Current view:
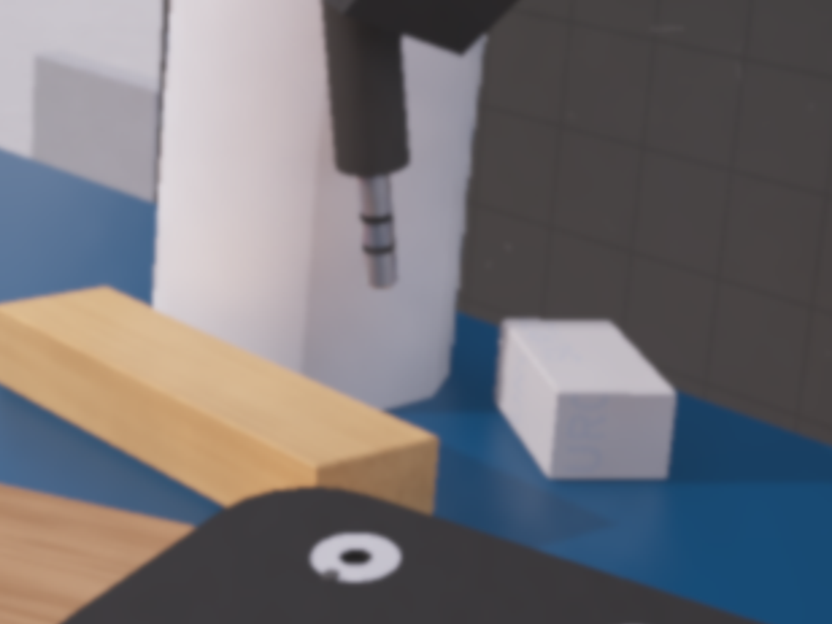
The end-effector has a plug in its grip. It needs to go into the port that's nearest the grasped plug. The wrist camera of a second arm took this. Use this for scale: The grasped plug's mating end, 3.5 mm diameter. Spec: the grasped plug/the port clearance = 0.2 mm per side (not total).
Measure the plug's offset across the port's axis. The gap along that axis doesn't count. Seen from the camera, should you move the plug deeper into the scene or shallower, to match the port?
Shallower
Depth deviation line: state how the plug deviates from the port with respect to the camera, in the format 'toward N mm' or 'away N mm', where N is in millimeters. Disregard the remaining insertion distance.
away 1.7 mm
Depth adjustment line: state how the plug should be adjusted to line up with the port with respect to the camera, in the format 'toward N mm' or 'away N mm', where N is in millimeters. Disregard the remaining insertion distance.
toward 1.7 mm
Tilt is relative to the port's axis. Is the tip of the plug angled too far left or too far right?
Too far right
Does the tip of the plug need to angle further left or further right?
Further left
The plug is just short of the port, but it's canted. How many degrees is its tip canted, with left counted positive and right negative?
-3°
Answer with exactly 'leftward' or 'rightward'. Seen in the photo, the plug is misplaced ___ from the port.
rightward
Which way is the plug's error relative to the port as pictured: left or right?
Right
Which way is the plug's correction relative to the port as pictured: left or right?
Left
